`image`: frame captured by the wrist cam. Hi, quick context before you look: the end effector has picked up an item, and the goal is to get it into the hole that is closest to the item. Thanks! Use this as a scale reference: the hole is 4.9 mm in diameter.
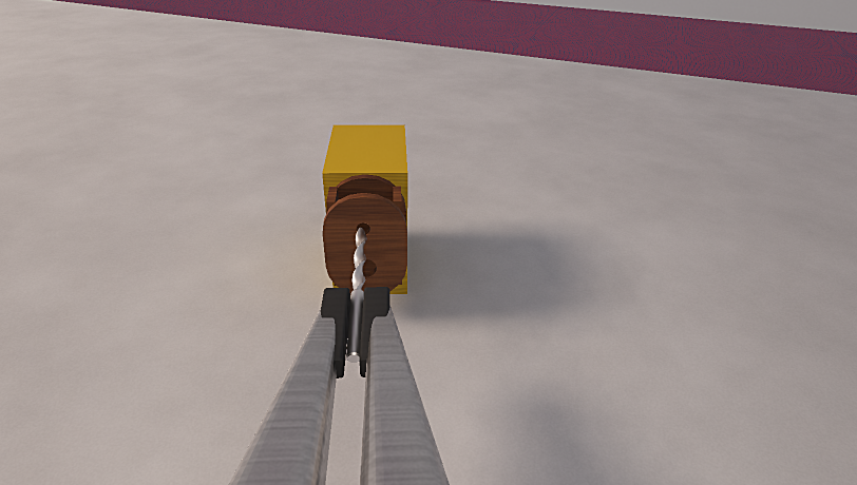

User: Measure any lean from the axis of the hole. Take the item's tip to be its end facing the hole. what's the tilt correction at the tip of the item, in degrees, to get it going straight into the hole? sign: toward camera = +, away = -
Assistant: -5°
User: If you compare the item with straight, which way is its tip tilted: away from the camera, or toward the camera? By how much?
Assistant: Toward the camera, 5 degrees
